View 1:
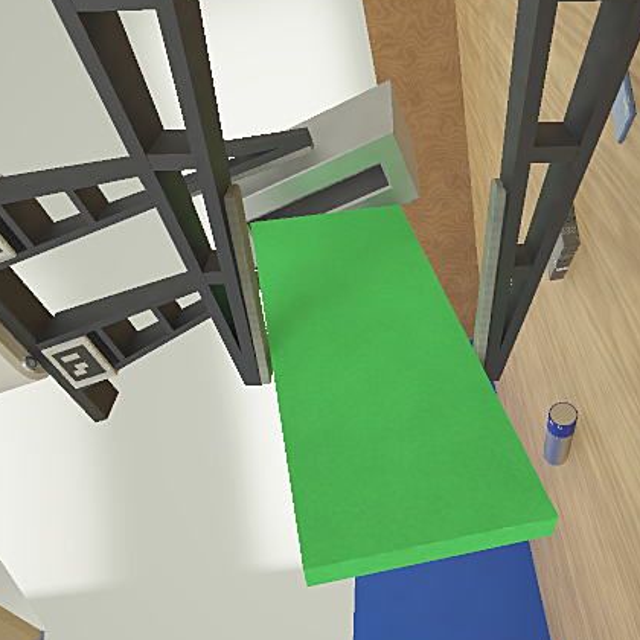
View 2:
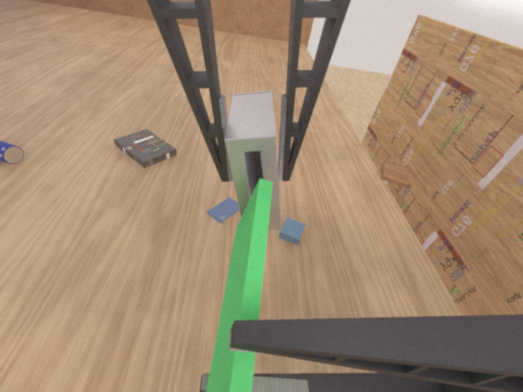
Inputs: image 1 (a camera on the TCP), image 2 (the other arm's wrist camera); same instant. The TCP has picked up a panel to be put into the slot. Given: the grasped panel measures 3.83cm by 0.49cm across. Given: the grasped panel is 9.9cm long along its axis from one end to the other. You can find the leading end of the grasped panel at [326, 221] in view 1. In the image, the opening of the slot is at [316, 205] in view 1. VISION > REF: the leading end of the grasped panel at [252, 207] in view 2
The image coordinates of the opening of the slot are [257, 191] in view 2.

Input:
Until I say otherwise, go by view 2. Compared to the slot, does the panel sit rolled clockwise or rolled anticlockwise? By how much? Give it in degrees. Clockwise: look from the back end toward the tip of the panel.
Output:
Clockwise, 23°
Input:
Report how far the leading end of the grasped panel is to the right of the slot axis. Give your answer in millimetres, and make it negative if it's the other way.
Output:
-2.1
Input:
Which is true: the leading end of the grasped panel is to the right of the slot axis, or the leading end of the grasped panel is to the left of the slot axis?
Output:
Left
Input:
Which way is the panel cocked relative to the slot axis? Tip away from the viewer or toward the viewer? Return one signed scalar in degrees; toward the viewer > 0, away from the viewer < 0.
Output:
+11
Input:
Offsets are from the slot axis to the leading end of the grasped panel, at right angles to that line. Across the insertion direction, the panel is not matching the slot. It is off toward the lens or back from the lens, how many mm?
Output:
Back from the lens, 2.6 mm.
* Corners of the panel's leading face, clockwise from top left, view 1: [250, 222], [399, 204], [399, 221], [253, 239]
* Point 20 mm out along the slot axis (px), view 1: [310, 242]
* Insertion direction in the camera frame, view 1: [-0.01, -0.69, 0.72]
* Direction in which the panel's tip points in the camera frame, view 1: [-0.22, -0.71, 0.67]
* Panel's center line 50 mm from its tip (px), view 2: [231, 345]
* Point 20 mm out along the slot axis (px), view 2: [257, 227]
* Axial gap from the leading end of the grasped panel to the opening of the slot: 6.9 mm
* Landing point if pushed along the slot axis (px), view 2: [252, 196]
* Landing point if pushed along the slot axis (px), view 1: [328, 209]
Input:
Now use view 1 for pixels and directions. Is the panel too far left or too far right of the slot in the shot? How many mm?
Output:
Right, 3.3 mm
